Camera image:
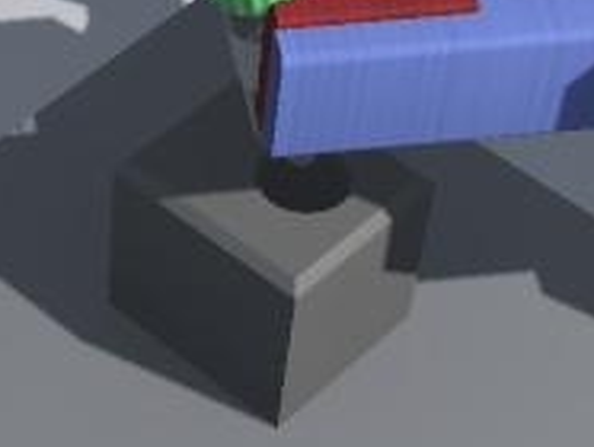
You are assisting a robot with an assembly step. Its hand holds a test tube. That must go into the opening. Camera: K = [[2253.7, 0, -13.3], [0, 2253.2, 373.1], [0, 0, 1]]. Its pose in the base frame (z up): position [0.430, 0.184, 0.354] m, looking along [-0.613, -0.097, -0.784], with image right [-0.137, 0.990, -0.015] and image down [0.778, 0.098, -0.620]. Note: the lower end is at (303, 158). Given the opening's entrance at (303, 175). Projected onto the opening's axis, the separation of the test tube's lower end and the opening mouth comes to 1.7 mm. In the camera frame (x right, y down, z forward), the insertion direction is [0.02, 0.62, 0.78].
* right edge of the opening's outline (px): (352, 181)
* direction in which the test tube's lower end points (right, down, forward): [0.25, 0.46, 0.85]
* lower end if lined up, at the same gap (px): (304, 167)
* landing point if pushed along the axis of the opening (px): (302, 165)
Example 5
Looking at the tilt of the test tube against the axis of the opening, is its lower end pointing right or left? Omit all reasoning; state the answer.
right
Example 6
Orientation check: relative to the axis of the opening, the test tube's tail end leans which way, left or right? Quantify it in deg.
left, 11°
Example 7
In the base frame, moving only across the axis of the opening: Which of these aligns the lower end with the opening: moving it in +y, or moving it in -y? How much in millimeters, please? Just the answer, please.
0 mm
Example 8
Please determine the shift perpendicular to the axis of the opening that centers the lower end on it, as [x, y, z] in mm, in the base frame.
[1.9, 0.3, 0.0]
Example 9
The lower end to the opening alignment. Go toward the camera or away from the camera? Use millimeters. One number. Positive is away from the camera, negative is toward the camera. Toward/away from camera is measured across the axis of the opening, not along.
-2
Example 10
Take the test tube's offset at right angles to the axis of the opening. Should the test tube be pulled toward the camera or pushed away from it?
pulled
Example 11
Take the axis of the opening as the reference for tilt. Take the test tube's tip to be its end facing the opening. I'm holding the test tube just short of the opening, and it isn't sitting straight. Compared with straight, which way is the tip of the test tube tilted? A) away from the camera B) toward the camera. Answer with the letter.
A
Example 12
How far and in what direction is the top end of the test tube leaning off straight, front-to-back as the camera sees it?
12° toward the camera
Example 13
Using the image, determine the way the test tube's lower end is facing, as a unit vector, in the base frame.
[-0.20, 0.21, -0.96]
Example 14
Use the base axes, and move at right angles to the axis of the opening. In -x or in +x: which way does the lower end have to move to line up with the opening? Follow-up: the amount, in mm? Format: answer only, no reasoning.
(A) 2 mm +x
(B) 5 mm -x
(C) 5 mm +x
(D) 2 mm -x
A
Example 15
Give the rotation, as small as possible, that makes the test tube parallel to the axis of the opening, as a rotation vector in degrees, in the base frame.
[-12, -12, 0]
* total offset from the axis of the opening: 2 mm
